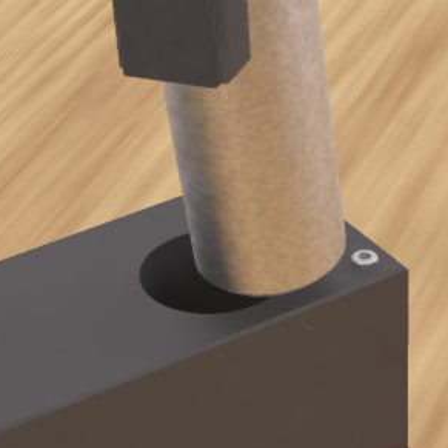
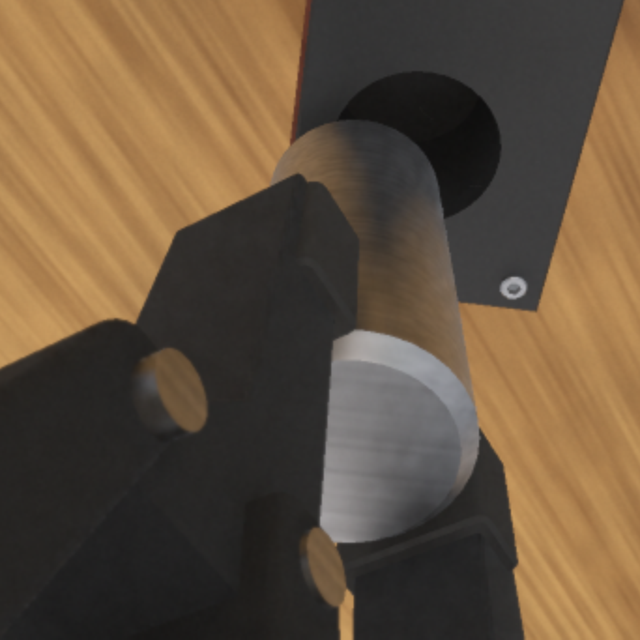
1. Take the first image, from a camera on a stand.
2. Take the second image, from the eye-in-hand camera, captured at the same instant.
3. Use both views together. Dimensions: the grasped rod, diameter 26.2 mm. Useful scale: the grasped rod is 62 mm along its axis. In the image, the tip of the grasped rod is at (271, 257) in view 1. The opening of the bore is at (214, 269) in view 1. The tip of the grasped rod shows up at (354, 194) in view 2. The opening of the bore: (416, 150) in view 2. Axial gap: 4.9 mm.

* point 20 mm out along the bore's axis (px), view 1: (206, 171)
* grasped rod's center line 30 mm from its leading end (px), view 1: (248, 107)
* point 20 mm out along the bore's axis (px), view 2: (420, 215)
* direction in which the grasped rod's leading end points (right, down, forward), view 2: [-0.01, -0.41, 0.91]
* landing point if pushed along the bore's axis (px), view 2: (355, 179)
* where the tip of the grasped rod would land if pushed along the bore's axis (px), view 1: (272, 280)

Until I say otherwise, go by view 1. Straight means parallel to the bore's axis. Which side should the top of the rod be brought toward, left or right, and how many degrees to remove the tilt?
Right, 4.6°

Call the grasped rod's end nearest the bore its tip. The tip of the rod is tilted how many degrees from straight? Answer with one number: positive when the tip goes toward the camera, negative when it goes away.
-2.3°

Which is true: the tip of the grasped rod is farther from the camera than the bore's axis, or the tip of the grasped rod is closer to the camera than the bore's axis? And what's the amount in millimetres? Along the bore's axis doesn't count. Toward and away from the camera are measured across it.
closer, 4.5 mm

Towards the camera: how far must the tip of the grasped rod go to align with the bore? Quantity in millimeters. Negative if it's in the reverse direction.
-4.5

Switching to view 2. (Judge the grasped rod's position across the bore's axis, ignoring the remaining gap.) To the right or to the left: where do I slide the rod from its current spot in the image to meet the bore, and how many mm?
To the right, 9.7 mm

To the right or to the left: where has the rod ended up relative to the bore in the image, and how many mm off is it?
To the left, 9.7 mm
